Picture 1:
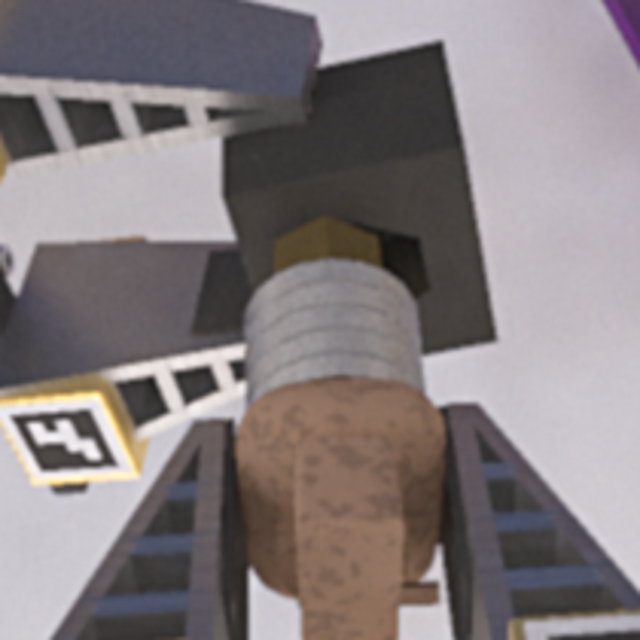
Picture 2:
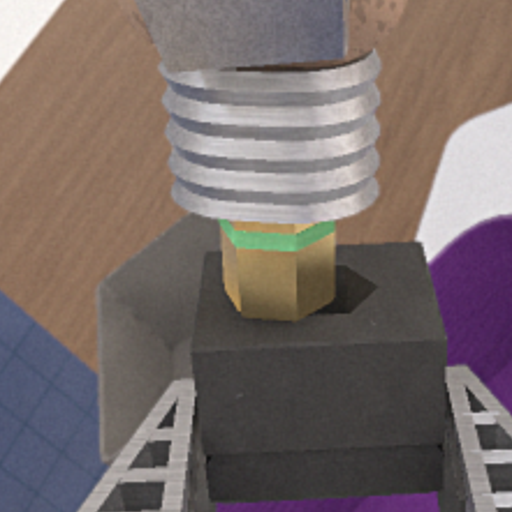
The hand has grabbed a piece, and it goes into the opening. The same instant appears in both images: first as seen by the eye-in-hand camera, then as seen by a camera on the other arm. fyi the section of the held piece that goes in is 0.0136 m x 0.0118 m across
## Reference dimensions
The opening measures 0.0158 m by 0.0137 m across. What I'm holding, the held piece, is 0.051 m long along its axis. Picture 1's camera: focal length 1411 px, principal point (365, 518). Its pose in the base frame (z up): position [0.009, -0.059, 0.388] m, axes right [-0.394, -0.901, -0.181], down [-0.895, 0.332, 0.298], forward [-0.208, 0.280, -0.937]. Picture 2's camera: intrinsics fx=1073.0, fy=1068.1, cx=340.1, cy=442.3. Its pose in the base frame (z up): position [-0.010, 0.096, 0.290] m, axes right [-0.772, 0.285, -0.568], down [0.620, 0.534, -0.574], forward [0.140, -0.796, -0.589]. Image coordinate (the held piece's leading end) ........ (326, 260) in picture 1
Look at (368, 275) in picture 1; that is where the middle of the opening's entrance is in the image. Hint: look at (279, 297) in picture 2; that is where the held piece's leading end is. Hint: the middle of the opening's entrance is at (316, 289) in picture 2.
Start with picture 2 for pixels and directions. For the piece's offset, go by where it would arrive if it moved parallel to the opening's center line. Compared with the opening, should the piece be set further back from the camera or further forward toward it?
Further back
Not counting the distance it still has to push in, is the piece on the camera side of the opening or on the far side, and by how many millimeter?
On the camera side, 4.1 mm.
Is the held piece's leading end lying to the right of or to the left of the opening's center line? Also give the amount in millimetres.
4.6 mm left
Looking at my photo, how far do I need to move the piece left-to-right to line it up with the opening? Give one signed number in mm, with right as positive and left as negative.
+4.6 mm
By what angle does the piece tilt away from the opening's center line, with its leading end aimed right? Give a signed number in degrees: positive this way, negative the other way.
-2
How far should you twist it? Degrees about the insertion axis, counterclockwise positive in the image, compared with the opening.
+12
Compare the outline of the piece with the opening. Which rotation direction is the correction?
Counterclockwise
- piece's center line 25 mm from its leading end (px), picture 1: (336, 418)
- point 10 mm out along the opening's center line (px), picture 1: (374, 332)
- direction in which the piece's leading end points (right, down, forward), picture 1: [-0.06, -0.77, 0.63]
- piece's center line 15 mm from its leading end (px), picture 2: (274, 179)
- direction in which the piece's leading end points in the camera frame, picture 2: [0.00, 0.82, 0.58]
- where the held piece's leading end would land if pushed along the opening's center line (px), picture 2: (280, 306)
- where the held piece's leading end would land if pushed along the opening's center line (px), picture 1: (325, 253)
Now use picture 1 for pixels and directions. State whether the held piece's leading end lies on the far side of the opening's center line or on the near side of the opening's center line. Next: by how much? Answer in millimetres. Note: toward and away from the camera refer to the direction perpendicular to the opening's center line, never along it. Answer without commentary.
3.9 mm to the near side
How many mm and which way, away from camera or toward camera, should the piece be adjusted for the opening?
3.9 mm away from the camera.
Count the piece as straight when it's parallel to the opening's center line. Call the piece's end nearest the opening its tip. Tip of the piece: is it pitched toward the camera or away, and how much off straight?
Toward, 2°
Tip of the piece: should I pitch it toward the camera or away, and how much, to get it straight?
Away, 2°
